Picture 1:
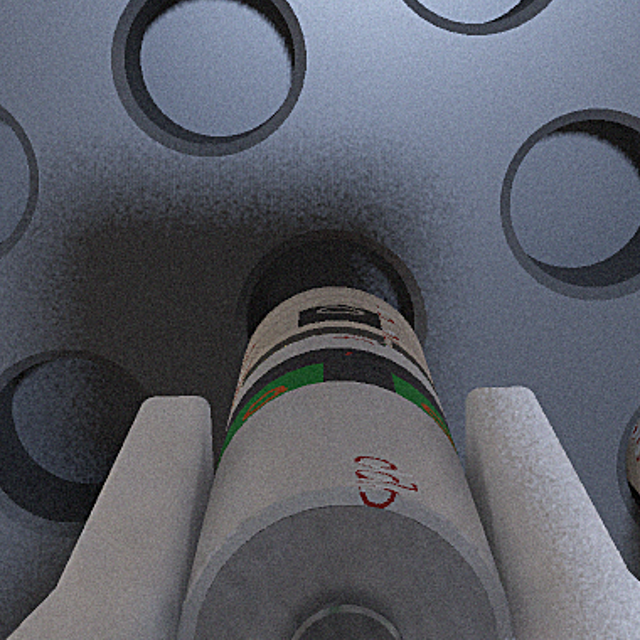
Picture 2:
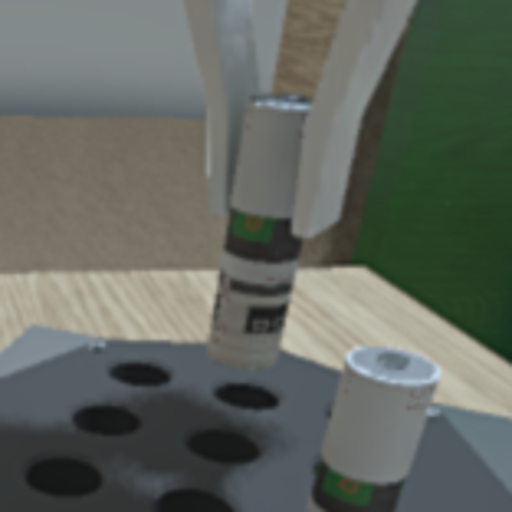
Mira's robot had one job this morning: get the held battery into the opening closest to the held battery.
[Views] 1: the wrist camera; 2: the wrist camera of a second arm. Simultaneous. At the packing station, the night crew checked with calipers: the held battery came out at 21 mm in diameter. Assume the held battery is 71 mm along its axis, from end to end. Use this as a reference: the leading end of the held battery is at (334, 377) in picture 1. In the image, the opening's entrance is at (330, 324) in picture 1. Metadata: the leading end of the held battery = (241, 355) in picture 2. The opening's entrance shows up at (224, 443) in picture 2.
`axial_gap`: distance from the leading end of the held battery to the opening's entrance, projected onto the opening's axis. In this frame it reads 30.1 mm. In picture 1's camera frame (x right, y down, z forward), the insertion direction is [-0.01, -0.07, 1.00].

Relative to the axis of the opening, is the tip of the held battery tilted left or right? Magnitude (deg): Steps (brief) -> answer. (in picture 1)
Tip at (334, 377)
50 mm back along its center line: (341, 537)
If it were straight, that would be at (341, 539)
The difference has a component of 0.0 px right
At about 13.1 px/mm, that's 0.0 / 13.1 = 0.0 mm
Its back end leans asin(0.0 / 50) = 0° that way
Final answer: 0°

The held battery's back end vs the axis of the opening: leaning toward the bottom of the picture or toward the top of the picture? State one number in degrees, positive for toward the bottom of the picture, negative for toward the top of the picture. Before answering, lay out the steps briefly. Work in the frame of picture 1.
Tip at (334, 377)
50 mm back along its center line: (341, 537)
If it were straight, that would be at (341, 539)
The difference has a component of 1.9 px toward the top of the picture
At about 12.81 px/mm, that's 1.9 / 12.81 = 0.1 mm
Its back end leans asin(0.1 / 50) = 0° that way
Final answer: 0
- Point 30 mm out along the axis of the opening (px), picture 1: (332, 379)
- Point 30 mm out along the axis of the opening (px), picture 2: (240, 355)
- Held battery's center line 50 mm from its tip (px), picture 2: (274, 182)
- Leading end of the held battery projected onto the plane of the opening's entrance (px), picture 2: (225, 443)
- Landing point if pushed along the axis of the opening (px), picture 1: (331, 322)

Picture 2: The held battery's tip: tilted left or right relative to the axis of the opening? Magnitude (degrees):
0°
